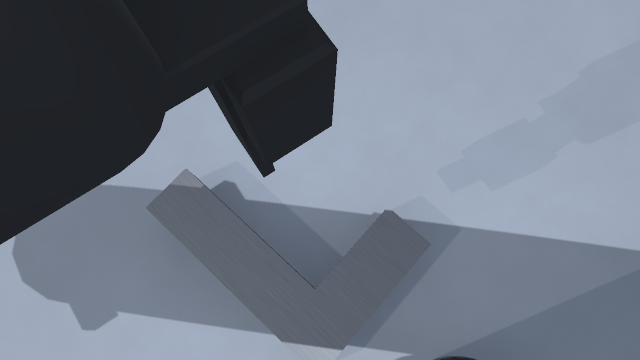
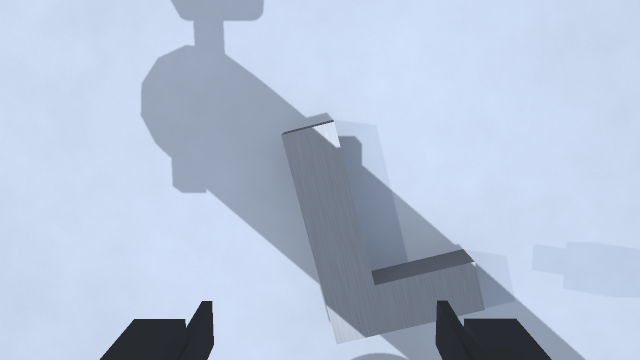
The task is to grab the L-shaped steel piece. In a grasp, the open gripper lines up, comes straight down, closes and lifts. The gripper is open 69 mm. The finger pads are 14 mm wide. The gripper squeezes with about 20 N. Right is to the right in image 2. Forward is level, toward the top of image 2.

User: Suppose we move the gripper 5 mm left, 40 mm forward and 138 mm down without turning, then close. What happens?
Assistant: It swings in the fingers, since they grip too far from its center of mass.

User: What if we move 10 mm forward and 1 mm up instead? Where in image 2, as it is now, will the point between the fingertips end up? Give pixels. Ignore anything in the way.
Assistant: (324, 292)

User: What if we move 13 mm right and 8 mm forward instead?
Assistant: (367, 297)

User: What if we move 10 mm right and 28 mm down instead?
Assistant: (351, 288)

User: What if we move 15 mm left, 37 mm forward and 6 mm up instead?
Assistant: (272, 208)
